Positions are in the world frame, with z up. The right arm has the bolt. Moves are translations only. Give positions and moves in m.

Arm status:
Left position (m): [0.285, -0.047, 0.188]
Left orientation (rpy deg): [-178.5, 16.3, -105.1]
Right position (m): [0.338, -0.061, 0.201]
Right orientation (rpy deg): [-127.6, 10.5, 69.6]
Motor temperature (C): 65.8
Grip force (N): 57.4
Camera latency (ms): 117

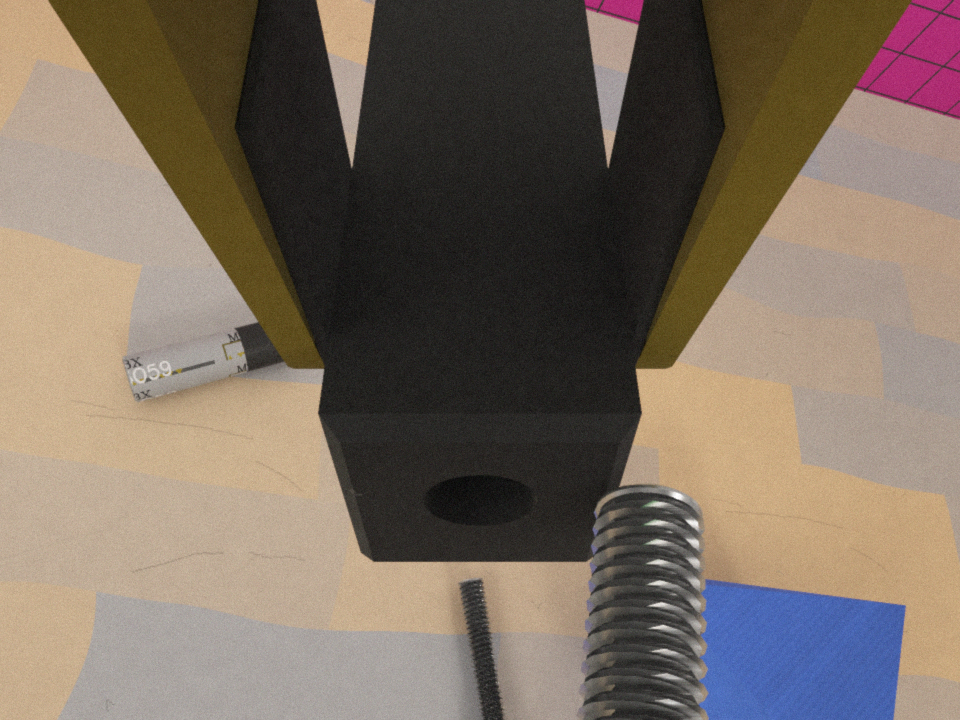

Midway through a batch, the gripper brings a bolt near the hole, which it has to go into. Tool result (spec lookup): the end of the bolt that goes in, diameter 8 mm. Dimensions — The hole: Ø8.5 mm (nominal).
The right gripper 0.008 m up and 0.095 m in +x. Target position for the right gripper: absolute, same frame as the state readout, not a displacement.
[0.433, -0.061, 0.209]

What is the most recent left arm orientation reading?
[-178.5, 16.3, -105.1]
